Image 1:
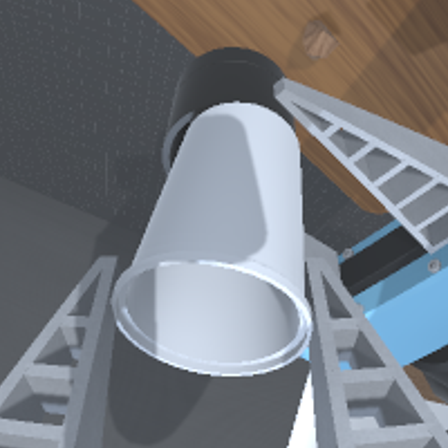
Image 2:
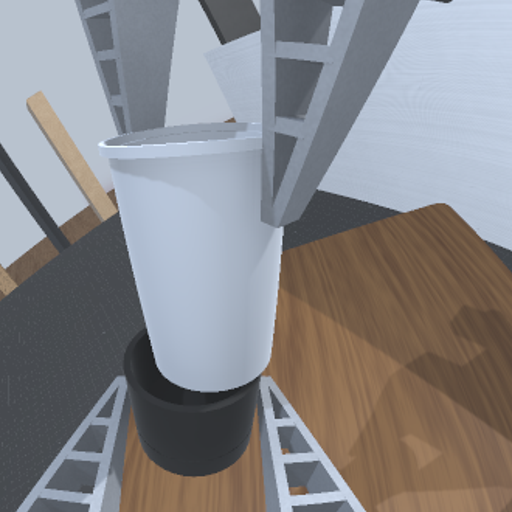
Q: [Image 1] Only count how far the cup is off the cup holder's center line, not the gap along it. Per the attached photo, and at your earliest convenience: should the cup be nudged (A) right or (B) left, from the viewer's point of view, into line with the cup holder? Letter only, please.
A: B
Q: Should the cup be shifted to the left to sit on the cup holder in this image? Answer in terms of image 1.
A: Yes
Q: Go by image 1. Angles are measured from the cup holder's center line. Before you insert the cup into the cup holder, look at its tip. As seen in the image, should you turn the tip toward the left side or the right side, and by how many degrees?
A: The left side, 5 degrees
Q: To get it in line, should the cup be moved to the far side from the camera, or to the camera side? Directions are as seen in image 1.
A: To the far side from the camera, 4.6 mm.
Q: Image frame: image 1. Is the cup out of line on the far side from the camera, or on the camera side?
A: On the camera side, 4.6 mm.
